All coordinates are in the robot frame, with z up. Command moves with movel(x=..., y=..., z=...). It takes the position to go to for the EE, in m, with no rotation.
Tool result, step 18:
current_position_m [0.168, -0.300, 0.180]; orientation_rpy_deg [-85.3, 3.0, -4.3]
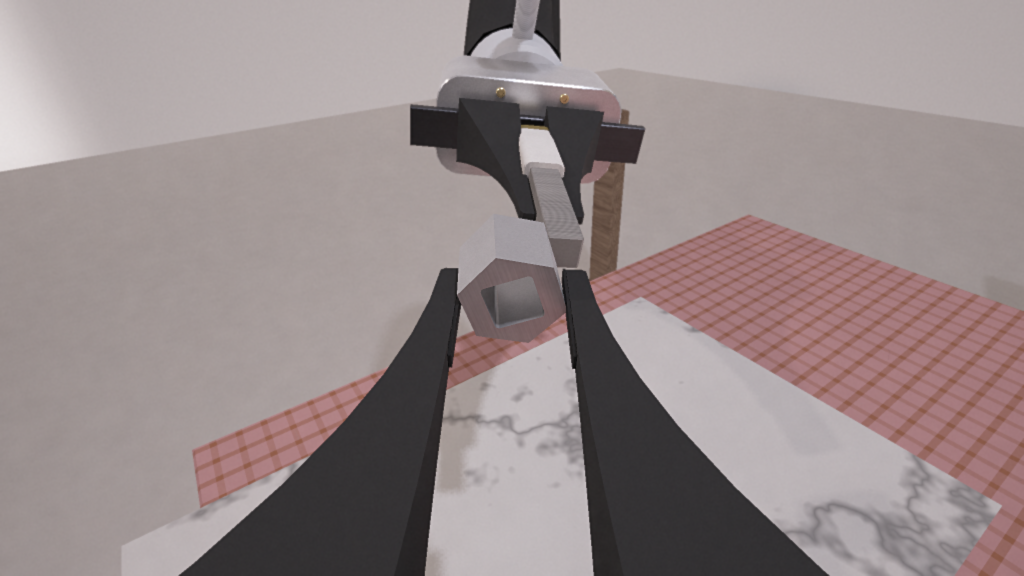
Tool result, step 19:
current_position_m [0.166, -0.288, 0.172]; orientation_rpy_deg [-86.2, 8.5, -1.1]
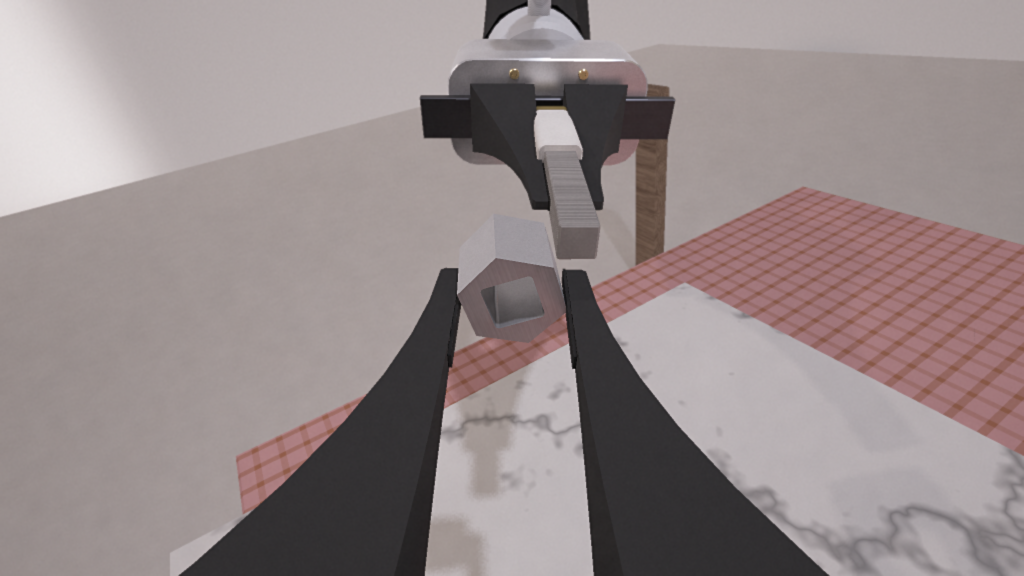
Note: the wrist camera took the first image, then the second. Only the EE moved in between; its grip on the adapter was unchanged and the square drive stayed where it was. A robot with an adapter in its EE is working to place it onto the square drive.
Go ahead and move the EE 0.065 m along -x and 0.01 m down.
movel(x=0.101, y=-0.288, z=0.162)
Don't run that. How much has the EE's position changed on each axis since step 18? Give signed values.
[-0.002, 0.012, -0.008]
